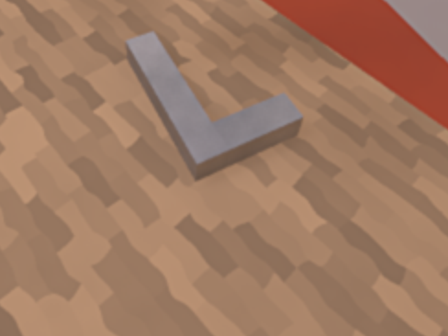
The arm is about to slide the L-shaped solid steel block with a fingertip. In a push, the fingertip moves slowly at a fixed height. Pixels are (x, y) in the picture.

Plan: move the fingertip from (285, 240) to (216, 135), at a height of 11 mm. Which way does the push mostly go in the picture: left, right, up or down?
up

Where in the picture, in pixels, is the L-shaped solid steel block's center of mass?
(199, 109)

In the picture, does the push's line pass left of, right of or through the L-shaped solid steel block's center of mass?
Through it

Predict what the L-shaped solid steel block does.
It slides along with almost no turn.
